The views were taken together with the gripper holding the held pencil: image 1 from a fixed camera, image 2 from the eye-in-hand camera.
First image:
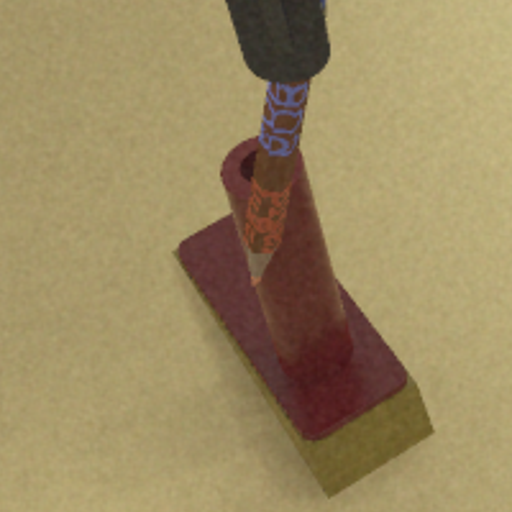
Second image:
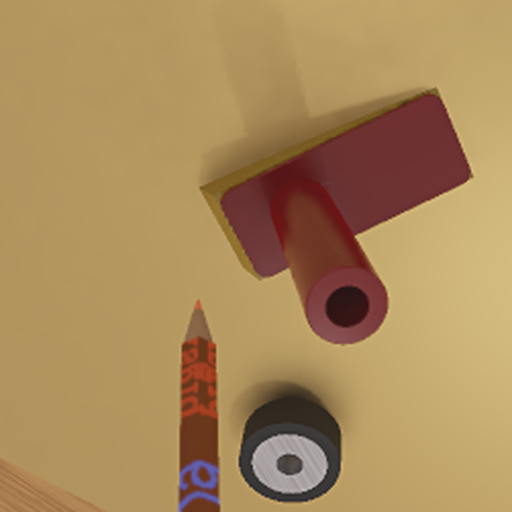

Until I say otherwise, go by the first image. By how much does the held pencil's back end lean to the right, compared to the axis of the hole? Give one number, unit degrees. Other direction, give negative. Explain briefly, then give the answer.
Leading end at [254, 284]
50 mm back along its center line: [279, 136]
If it were straight, that would be at [207, 135]
The difference has a component of 69.2 px to the right
At about 5.06 px/mm, that's 69.2 / 5.06 = 13.7 mm
Its back end leans asin(13.7 / 50) = 16° that way, so its leading end points to the left
Answer: 16

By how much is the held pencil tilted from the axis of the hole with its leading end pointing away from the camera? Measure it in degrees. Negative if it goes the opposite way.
5

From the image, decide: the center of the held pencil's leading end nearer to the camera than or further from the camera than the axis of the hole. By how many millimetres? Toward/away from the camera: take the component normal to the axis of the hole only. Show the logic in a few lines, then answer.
The first image: leading end at [254, 284], hole at [261, 165]
The second image: leading end at [198, 300], hole at [347, 306]
Let g be the gap along the axis, d the offset away from the first image's camera, and s the offset to the right in the first image
s ≈ -9.2 mm
In the first image it looks -24.1 mm out along the axis: 0.66 g + 0.75 d + 0.01 s = -24.1
In the second image it looks -29.2 mm across the axis (right is positive): 0.97 d - 0.25 s = -29.2
Solving: g = 0.5 mm, d = -32.5 mm
Answer: 32.5 mm nearer
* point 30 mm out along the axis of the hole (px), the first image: [236, 78]
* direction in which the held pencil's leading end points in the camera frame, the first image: [-0.16, 0.71, 0.69]
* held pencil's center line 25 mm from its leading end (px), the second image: [198, 381]
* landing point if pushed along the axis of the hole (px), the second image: [198, 299]
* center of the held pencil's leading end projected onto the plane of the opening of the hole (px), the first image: [255, 286]
